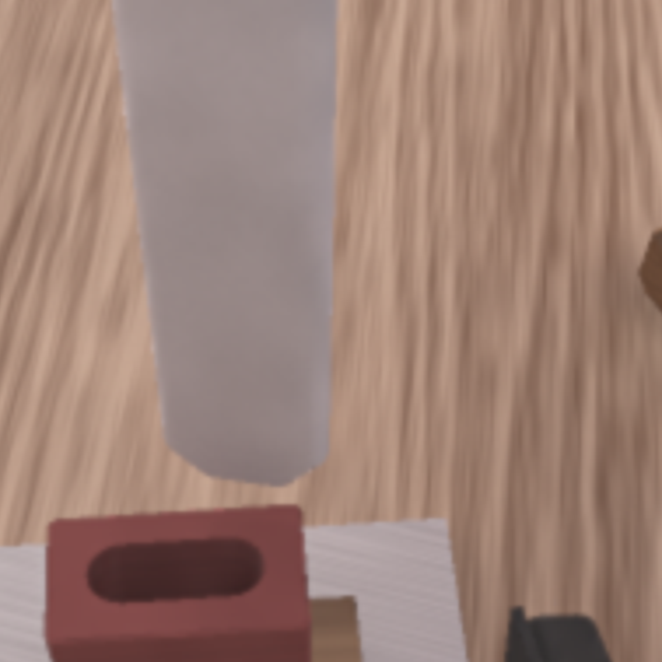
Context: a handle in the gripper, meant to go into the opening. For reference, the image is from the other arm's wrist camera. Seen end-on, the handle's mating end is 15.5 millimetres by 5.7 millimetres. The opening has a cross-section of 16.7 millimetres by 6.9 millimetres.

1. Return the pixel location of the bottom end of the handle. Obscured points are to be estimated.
(247, 468)

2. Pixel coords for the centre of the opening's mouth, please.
(175, 569)

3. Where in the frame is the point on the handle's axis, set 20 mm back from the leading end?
(239, 311)

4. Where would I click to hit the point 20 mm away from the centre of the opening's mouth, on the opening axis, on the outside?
(154, 423)

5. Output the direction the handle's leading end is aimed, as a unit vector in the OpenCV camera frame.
[0.02, 0.53, 0.85]

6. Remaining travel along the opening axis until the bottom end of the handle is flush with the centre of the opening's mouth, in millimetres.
4 mm

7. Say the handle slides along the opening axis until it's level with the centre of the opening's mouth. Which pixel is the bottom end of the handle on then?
(249, 494)

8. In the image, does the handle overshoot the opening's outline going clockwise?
Yes.

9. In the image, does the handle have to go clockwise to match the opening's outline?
No.

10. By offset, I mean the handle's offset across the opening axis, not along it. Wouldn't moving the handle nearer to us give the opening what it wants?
Yes

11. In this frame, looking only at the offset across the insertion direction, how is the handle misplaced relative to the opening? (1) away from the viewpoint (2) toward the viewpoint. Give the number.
1

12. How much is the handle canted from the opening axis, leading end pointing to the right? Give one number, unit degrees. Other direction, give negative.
-1

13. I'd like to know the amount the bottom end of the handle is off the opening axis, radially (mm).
11 mm
